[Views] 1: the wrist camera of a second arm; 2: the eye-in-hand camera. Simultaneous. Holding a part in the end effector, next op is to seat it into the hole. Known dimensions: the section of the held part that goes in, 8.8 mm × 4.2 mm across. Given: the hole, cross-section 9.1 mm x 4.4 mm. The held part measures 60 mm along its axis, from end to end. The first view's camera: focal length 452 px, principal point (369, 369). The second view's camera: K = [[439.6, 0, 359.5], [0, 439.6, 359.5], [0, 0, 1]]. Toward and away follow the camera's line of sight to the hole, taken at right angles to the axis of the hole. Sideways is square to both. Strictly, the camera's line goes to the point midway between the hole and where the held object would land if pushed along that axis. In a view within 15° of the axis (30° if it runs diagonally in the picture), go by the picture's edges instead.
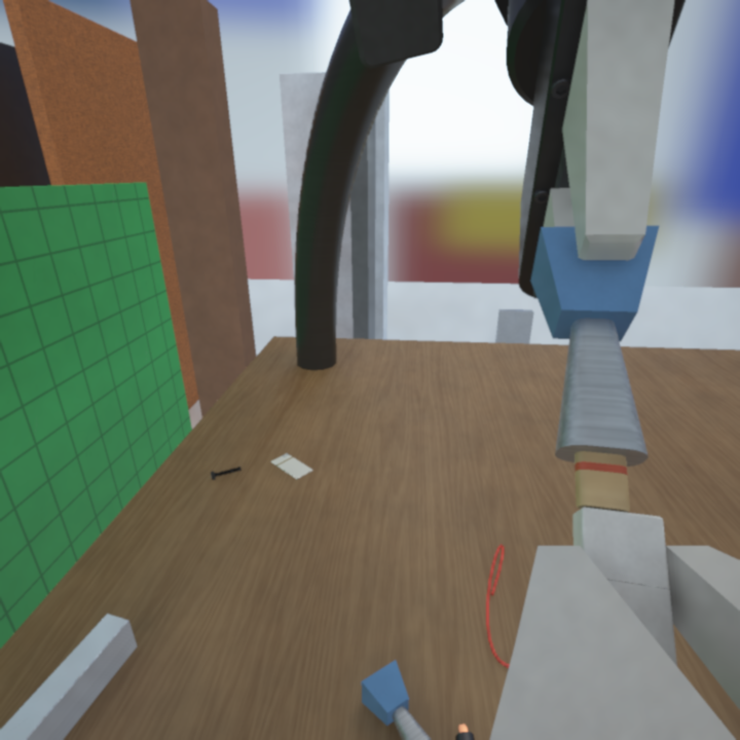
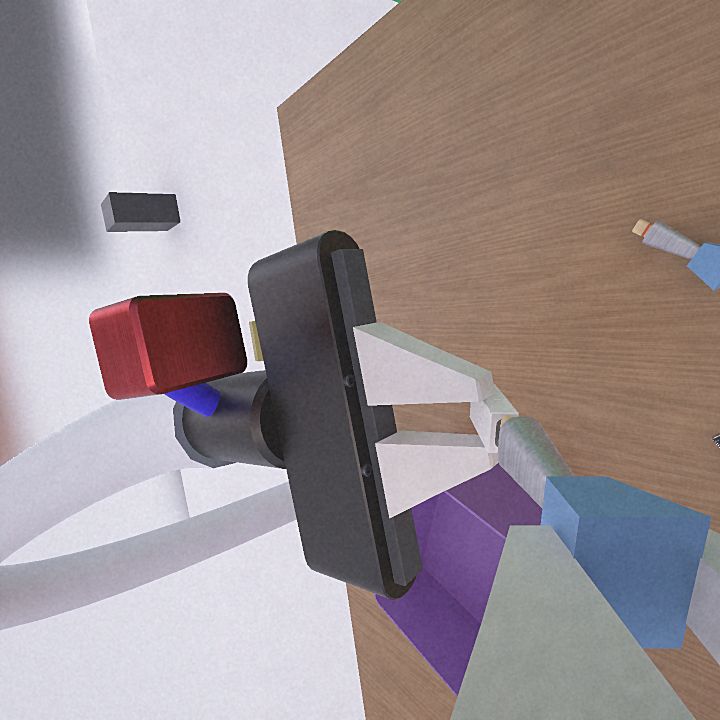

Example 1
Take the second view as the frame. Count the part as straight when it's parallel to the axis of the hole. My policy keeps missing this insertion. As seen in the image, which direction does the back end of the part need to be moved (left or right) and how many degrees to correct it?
Left, 2.8 degrees

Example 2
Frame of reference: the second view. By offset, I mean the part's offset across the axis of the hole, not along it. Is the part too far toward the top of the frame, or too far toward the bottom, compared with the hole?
Too far toward the top

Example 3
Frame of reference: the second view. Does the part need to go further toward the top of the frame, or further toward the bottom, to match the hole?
Further toward the bottom

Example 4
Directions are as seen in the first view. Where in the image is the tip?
(602, 509)

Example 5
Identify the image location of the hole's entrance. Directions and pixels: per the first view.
(615, 514)

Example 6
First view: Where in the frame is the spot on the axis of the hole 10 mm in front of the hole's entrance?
(611, 459)

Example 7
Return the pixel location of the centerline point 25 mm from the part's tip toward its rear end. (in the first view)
(595, 386)

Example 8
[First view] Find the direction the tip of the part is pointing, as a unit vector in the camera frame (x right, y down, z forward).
[-0.17, 0.88, -0.44]

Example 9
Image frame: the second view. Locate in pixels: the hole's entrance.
(503, 433)

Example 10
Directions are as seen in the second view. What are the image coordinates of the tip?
(507, 428)

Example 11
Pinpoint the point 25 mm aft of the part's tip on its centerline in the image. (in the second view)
(542, 472)

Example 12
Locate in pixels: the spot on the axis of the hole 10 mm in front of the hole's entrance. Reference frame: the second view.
(513, 448)

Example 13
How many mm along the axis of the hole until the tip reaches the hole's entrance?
1 mm

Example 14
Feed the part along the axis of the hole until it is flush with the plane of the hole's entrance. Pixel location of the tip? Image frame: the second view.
(506, 427)

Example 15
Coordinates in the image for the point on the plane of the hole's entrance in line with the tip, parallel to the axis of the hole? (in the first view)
(602, 513)

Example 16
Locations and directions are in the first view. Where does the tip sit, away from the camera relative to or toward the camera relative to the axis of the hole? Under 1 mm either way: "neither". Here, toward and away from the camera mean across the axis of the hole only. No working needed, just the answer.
neither

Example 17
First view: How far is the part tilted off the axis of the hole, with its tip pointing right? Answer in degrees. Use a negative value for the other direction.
0.5
